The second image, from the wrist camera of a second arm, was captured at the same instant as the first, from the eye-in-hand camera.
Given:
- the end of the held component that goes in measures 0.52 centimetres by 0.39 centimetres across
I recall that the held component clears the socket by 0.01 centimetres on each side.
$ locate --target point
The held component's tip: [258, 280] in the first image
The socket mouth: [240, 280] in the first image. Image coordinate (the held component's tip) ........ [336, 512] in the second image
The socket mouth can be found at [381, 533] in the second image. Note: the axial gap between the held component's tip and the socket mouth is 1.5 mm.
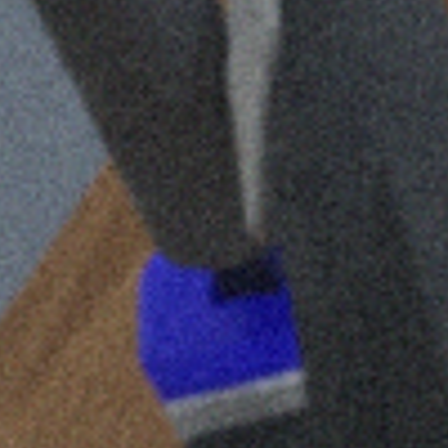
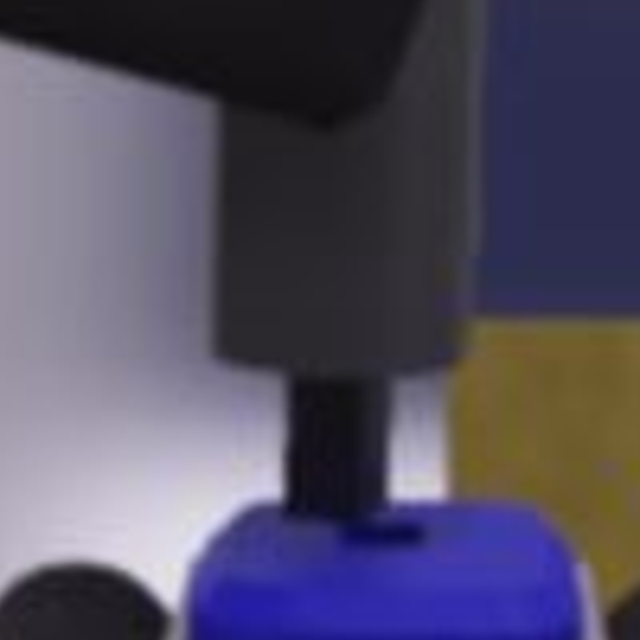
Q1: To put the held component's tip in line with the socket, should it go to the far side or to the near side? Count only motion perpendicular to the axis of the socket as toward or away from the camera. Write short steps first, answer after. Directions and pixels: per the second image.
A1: The second image: tip at [336, 512], socket at [381, 533]
The first image: tip at [258, 280], socket at [240, 280]
Let g be the gap along the axis, d the offset away from the second image's camera, and s the offset to the right in the second image
s ≈ -2.2 mm
In the second image it looks 1.0 mm out along the axis: 0.97 g + 0.22 d = 1.0
In the first image it looks 1.3 mm across the axis (right is positive): -0.96 d + 0.27 s = 1.3
Solving: g = 1.5 mm, d = -2.0 mm
Answer: Far side

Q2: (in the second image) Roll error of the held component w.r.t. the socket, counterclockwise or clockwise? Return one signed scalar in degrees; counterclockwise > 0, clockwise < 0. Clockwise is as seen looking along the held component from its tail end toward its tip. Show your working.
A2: Across its tip, its midline runs from [298, 508] to [374, 516]
Matched to the socket, that would run from [296, 511] to [376, 513]
So it's rolled about 17° clockwise
Answer: -17
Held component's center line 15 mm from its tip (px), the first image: [197, 151]
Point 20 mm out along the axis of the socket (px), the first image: [157, 110]
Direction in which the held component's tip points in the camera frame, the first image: [0.39, 0.77, 0.50]
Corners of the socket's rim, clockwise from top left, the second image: [340, 520], [422, 522], [422, 547], [338, 545]
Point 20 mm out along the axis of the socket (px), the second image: [388, 127]
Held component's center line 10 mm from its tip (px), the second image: [341, 308]
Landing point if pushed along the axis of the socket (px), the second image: [335, 541]
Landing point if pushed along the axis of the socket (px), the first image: [263, 292]
